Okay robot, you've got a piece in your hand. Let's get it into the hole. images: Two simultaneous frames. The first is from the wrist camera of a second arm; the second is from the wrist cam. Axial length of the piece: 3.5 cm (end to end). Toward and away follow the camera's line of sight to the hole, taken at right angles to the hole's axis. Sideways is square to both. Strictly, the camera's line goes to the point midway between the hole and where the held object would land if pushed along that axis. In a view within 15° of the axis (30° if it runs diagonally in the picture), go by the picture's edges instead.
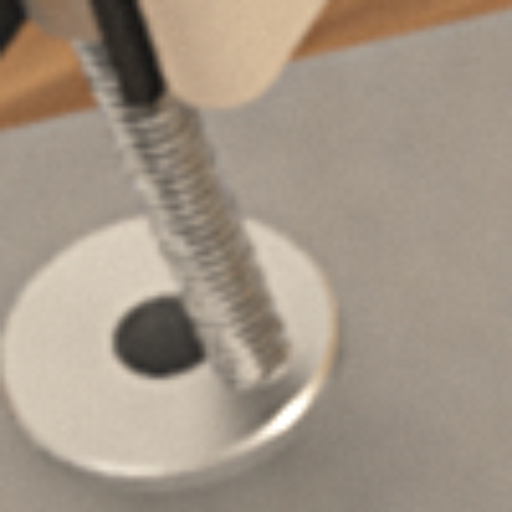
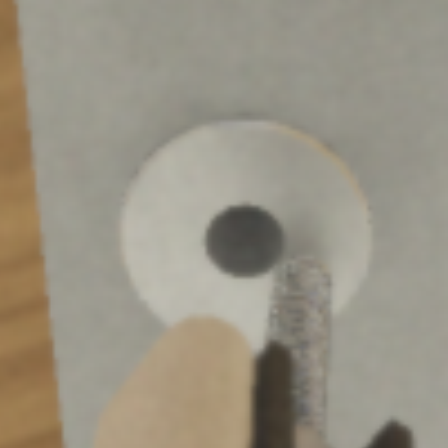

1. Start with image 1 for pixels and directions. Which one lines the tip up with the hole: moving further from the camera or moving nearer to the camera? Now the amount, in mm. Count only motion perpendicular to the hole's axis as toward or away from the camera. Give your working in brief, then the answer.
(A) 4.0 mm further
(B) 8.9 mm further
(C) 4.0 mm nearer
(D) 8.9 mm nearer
Image 1: tip at (253, 358), hole at (166, 335)
Image 2: tip at (303, 283), hole at (244, 241)
Let g be the gap along the axis, d the offset away from image 1's camera, and s the offset to the right in image 1
s ≈ 4.4 mm
In image 1 it looks -2.8 mm out along the axis: 0.66 g + 0.76 d - 0.01 s = -2.8
In image 2 it looks 3.1 mm out along the axis: 0.41 g - 0.9 d - 0.14 s = 3.1
Solving: g = 0.4 mm, d = -4.0 mm
Answer: A
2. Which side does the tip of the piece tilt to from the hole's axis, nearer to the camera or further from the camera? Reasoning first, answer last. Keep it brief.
If it were straight, the piece would be seen about 40° from end-on
It's seen about 43° from end-on
Its tail end leans 43 - 40 = 3° further from the camera, so its tip points nearer to the camera
Answer: Nearer
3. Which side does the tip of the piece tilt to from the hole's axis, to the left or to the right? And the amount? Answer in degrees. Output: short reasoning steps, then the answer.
Tip at (253, 358)
20 mm back along its center line: (157, 129)
If it were straight, that would be at (179, 134)
The difference has a component of 18.6 px to the left
At about 18.49 px/mm, that's 18.6 / 18.49 = 1.0 mm
Its tail end leans asin(1.0 / 20) = 3° that way, so its tip points to the right
Answer: 3° right
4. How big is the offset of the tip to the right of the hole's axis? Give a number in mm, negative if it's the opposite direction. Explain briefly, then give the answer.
Tip at (253, 358), hole at (166, 335)
Gap along the axis ≈ 0.3 mm
Pushed straight in, it lands at (254, 361)
Its miss has a component of 74.5 px to the right
Scale that way ≈ 17.03 px/mm
Offset = 74.5 / 17.03 = 4.4 mm
Answer: +4.4
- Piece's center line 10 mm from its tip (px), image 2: (297, 336)
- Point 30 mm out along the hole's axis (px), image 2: (233, 437)
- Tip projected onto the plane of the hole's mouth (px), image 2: (303, 281)
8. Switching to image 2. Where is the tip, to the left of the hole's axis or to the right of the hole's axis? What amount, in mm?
4.8 mm right
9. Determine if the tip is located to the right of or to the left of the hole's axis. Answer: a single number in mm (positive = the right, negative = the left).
+4.8
